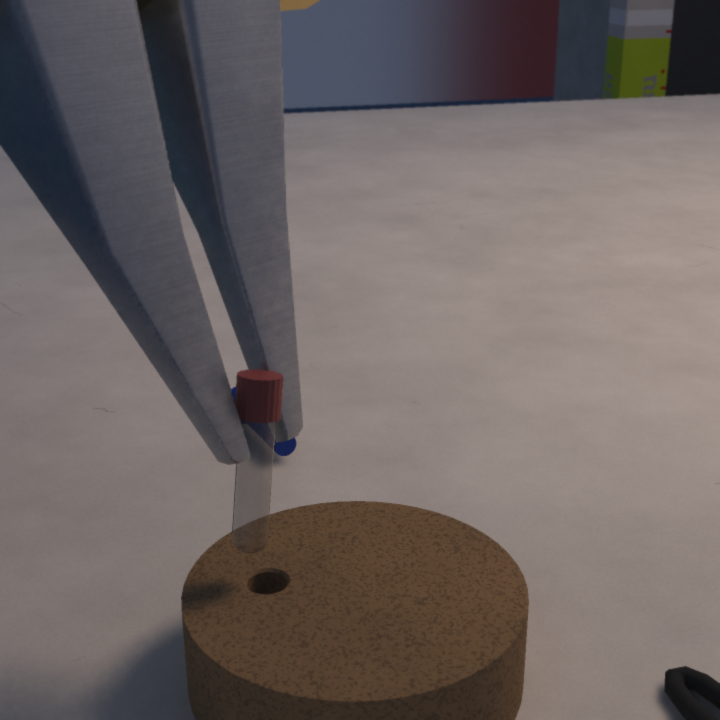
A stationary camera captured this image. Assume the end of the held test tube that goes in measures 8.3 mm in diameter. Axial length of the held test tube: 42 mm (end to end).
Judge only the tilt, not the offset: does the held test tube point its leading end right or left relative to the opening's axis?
Left

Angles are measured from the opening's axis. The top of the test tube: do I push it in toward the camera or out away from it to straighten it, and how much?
In toward the camera, 9.4 degrees

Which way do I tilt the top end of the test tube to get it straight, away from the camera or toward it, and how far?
Toward the camera, 9.4 degrees

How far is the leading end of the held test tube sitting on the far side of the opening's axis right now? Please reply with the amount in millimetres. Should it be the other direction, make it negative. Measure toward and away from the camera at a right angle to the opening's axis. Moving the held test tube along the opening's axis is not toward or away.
1
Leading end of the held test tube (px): (248, 551)
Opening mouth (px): (267, 580)
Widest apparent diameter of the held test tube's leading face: 16 px
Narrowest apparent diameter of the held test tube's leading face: 6 px
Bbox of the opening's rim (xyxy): [246, 569, 287, 592]
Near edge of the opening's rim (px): (267, 592)
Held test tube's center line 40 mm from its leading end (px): (259, 383)
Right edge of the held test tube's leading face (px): (257, 552)
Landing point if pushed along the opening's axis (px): (250, 580)
